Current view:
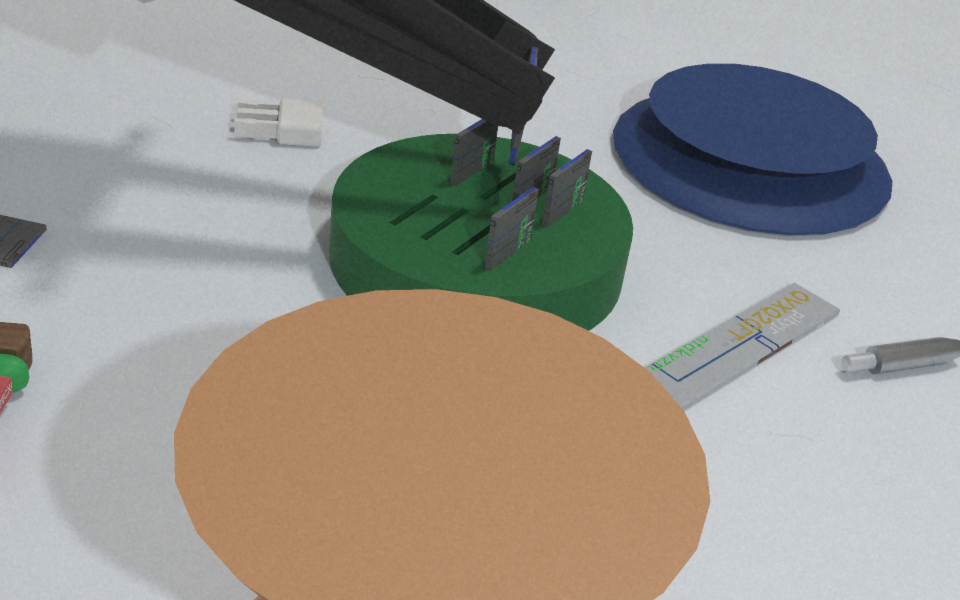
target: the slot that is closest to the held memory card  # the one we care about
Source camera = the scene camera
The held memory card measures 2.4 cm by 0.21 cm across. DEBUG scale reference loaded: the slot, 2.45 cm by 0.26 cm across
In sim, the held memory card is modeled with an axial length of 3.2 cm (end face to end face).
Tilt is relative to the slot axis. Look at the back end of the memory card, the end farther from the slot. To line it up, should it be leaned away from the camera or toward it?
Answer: Away
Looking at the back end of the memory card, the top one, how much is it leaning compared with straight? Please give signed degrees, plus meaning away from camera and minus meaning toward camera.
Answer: -2°
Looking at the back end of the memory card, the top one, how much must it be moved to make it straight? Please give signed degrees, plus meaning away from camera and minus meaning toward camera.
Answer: +2°
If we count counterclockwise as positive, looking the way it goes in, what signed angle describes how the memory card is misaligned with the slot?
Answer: 30°
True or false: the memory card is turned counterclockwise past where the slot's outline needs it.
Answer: True
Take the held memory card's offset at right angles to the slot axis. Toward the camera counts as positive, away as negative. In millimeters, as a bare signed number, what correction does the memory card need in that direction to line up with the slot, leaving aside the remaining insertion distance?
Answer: 1.8
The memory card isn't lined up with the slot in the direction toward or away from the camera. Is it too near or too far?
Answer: Too far
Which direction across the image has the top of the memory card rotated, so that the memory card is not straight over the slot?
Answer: Right
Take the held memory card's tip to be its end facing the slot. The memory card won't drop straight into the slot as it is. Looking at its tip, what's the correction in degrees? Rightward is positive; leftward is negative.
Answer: +5°
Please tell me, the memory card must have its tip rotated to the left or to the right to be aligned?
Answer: To the right.
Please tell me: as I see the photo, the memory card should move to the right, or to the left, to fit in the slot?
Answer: To the left
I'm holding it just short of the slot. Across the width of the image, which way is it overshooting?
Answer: To the right.
